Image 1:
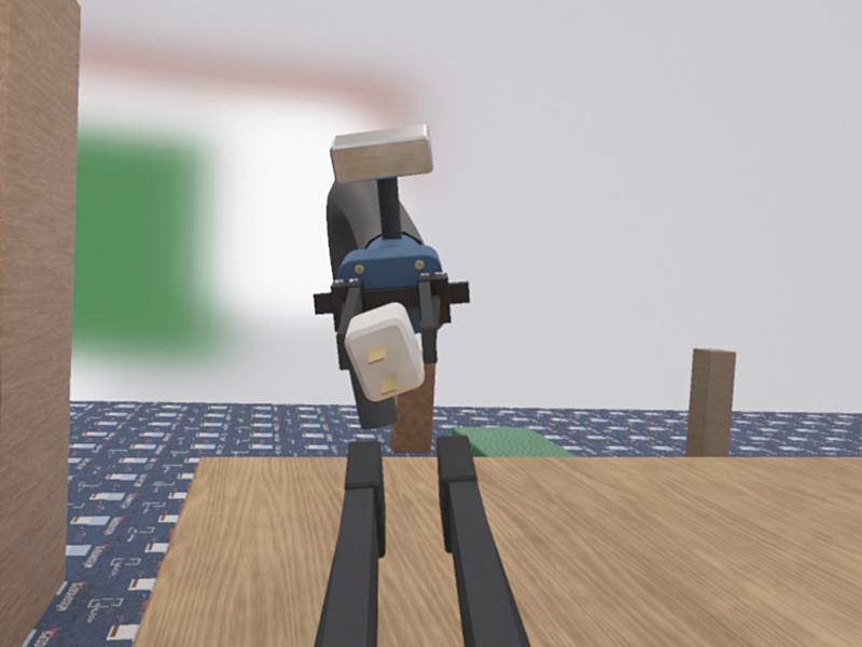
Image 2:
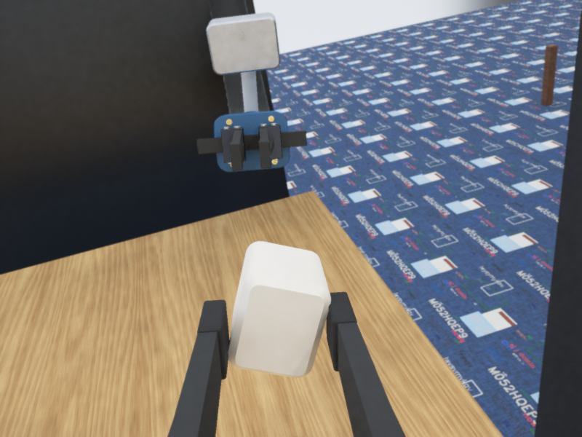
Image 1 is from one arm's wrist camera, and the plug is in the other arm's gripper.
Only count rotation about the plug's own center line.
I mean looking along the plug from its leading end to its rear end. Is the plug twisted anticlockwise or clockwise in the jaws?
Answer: anticlockwise
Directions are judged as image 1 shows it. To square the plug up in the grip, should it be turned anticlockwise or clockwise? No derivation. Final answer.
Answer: clockwise
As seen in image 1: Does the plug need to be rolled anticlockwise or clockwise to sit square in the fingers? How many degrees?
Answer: clockwise, 16°
